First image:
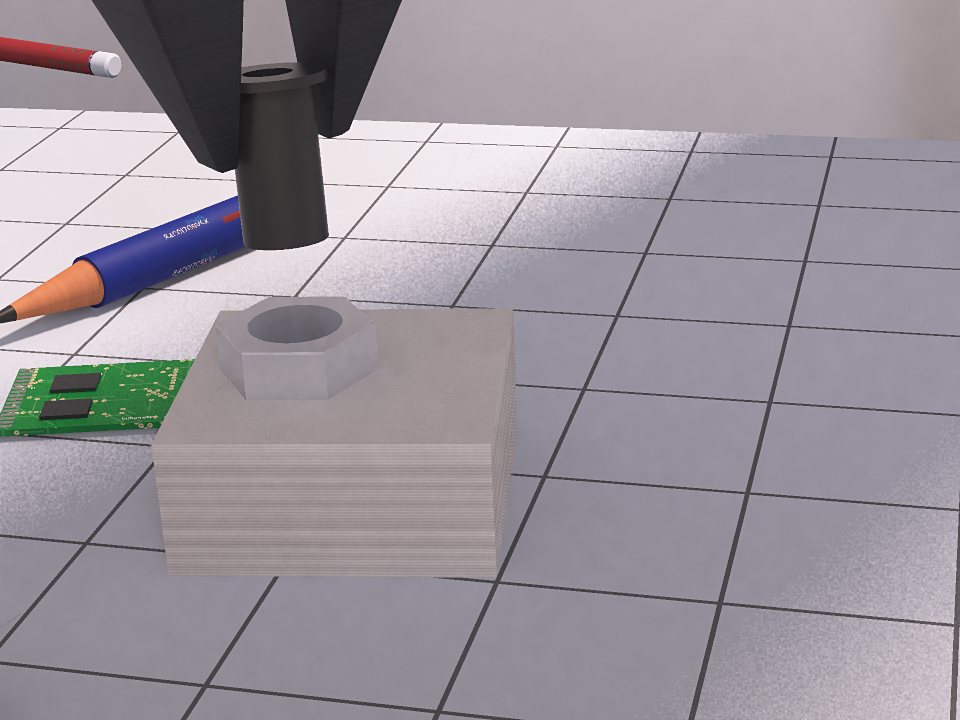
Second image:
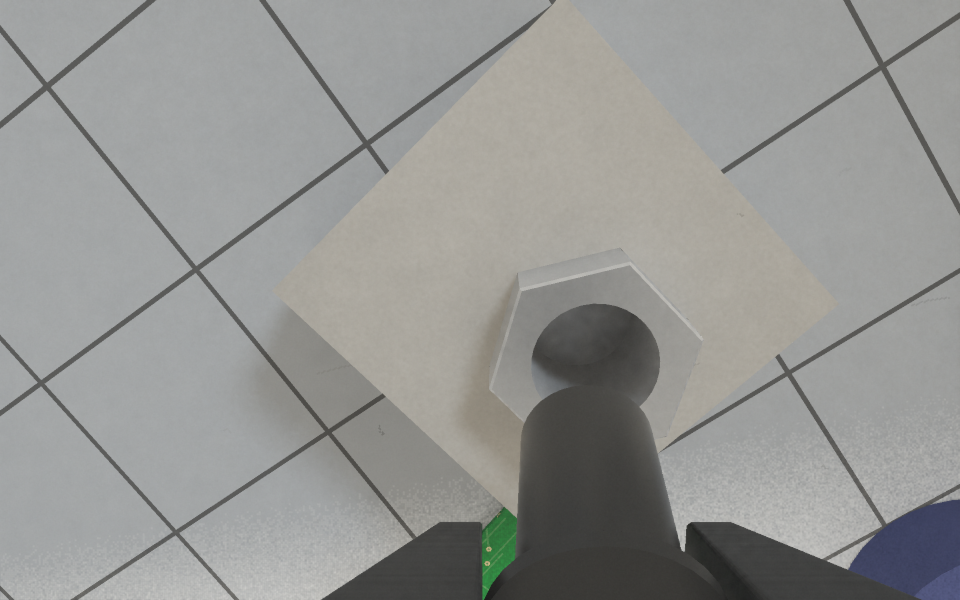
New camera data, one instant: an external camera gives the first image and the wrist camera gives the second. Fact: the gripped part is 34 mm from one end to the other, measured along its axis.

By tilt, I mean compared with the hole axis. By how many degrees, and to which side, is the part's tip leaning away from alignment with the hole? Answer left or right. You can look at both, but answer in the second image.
5 degrees, right
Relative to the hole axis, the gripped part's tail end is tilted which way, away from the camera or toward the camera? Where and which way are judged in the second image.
Away
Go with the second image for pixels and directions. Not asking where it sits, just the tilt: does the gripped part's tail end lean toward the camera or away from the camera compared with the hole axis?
Away
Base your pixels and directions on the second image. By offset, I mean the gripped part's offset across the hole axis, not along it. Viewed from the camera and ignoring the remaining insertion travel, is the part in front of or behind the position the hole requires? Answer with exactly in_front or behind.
behind
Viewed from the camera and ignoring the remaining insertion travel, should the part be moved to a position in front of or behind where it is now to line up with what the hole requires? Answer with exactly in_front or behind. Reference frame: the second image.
in_front
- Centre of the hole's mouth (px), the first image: [294, 323]
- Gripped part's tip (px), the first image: [286, 239]
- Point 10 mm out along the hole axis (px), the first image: [290, 277]
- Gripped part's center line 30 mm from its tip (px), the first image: [269, 90]
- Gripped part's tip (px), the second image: [586, 443]
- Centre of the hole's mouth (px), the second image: [595, 365]
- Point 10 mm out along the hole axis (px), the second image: [604, 391]
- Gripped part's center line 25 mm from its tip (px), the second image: [599, 580]
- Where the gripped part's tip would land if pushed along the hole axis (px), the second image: [574, 395]
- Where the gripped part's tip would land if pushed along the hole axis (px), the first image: [293, 312]
